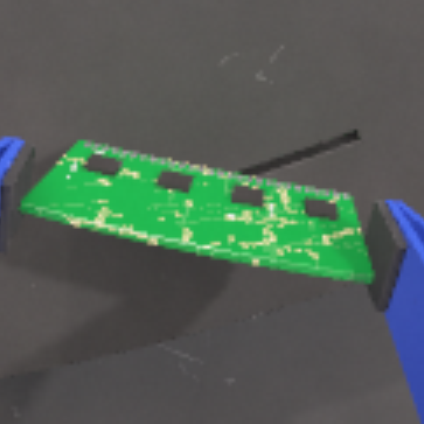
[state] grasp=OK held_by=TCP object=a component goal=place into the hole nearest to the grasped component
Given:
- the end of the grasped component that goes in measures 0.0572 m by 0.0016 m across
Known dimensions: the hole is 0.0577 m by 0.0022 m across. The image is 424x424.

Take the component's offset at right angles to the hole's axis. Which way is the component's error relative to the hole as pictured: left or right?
Left
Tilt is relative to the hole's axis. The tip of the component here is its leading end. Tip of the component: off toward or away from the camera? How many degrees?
Away, 7°
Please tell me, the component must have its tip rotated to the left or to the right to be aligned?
To the left.
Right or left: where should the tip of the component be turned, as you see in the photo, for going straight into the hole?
left
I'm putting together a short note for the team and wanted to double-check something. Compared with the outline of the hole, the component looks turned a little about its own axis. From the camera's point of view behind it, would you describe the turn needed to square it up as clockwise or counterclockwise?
Counterclockwise
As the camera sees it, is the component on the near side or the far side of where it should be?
the near side
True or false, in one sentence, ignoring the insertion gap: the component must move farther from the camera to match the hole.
True, it must move farther from the camera.
